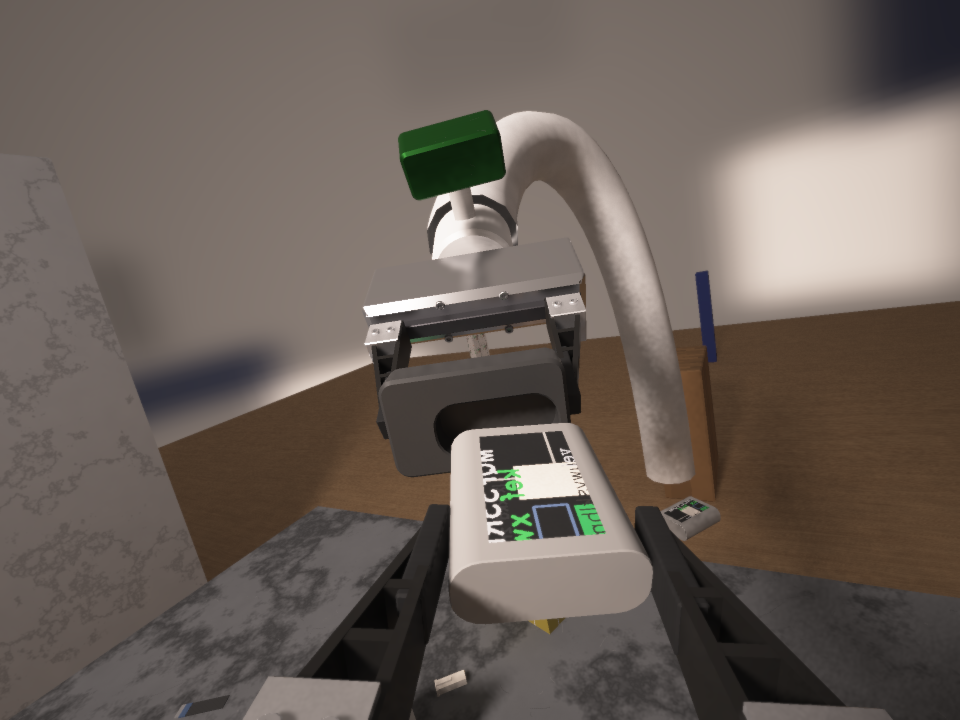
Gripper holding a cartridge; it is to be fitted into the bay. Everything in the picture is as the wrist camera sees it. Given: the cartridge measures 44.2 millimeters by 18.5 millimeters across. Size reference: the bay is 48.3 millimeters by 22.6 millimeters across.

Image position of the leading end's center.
(519, 450)

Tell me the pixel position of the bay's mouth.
(497, 426)

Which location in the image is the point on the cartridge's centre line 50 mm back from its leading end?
(549, 576)

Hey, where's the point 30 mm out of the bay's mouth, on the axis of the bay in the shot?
(496, 467)

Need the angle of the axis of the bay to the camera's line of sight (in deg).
26°

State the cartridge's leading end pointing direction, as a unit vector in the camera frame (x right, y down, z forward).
[-0.05, -0.37, 0.93]

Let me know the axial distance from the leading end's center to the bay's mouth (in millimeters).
27.3 mm

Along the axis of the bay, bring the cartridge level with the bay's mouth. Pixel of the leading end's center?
(515, 415)

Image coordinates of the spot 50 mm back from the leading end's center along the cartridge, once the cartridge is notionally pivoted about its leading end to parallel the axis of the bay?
(529, 561)

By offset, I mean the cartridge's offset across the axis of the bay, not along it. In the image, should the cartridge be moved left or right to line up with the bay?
Left

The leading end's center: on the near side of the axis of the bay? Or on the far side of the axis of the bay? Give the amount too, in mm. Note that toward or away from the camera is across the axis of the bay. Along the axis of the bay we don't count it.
Near side, 4.4 mm

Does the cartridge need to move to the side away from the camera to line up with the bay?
Yes

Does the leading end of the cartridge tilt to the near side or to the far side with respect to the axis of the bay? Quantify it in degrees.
Near side, 5°

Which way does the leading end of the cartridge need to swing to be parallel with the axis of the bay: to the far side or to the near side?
Far side

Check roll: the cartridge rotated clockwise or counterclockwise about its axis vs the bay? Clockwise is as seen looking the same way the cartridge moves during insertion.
Clockwise

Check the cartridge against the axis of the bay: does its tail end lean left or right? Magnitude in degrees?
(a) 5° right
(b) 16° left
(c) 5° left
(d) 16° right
a

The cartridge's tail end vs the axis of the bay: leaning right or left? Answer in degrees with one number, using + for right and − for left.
5

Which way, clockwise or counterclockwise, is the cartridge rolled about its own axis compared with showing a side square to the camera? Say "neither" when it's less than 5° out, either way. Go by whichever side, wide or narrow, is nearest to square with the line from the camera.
Clockwise
